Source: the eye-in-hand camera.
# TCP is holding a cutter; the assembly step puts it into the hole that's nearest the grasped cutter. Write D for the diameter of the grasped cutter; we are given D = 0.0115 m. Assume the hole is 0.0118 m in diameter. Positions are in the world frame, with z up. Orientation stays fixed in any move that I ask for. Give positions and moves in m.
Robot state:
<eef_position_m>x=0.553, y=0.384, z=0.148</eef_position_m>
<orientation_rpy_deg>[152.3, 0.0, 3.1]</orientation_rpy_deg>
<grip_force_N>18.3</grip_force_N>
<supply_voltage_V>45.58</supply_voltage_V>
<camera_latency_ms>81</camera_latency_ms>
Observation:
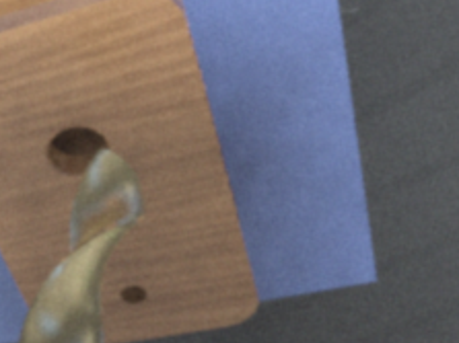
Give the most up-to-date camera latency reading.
81 ms

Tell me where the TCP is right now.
x=0.553, y=0.384, z=0.148

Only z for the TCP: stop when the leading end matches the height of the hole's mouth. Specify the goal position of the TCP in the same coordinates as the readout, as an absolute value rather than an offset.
x=0.553, y=0.384, z=0.129

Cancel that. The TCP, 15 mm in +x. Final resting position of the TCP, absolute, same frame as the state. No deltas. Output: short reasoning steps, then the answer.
Now at x=0.553, y=0.384, z=0.148
Move by x=0.015, y=0.000, z=0.000
x: 0.553 + 0.015 = 0.568
y: 0.384 + 0.000 = 0.384
z: 0.148 + 0.000 = 0.148
Answer: x=0.568, y=0.384, z=0.148
